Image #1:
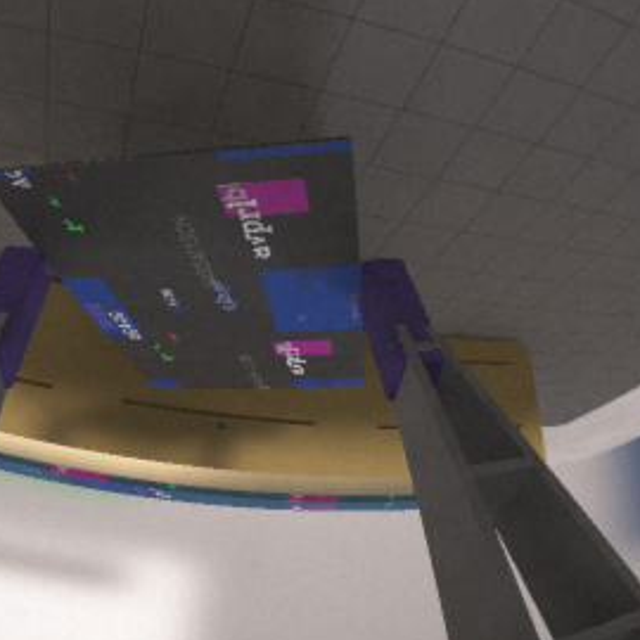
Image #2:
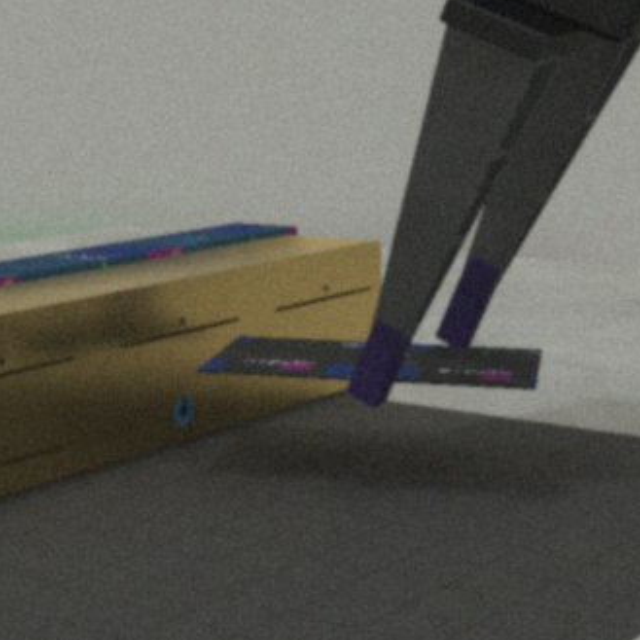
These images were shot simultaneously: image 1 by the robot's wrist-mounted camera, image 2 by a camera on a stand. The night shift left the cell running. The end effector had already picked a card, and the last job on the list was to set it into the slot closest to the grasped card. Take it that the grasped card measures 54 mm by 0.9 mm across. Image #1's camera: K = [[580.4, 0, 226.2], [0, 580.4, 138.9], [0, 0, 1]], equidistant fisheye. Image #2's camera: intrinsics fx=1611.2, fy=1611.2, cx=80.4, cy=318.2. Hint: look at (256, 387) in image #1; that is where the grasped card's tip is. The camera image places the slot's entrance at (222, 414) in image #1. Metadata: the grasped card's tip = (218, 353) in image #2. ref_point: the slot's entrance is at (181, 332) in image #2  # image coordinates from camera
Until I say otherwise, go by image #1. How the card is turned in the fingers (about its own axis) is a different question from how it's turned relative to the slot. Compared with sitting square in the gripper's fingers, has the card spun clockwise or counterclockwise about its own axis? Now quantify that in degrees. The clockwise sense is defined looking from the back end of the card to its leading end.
Clockwise, 4°
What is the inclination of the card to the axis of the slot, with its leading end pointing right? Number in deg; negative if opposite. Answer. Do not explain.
25
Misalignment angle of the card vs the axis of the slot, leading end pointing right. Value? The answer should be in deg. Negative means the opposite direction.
25
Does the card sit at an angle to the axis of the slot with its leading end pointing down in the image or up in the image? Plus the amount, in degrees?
Down, 3°
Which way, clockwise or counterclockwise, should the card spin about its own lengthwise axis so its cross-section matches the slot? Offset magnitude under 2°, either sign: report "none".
none
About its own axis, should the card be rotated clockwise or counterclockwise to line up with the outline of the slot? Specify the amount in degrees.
Counterclockwise, 1°
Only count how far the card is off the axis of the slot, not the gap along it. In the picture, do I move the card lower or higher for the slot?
Move it lower in the picture.
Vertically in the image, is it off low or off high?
High
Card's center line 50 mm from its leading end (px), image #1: (208, 291)
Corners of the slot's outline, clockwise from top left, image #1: (126, 399), (313, 421), (313, 425), (126, 403)
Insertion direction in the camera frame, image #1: [-0.22, 0.66, 0.72]
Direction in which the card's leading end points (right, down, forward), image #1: [0.21, 0.69, 0.69]
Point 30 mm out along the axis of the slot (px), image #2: (267, 342)
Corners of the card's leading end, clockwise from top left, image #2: (197, 368), (237, 336), (237, 339), (197, 371)
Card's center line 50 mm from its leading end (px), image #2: (400, 361)
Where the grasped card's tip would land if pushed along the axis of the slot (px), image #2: (171, 347)
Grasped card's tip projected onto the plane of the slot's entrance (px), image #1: (240, 404)
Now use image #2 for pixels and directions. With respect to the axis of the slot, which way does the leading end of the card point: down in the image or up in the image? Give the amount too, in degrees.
Down, 4°
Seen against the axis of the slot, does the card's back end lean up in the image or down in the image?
Up
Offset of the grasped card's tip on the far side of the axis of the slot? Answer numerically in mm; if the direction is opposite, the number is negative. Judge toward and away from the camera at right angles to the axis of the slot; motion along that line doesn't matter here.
-3.8
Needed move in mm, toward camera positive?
-3.8 mm
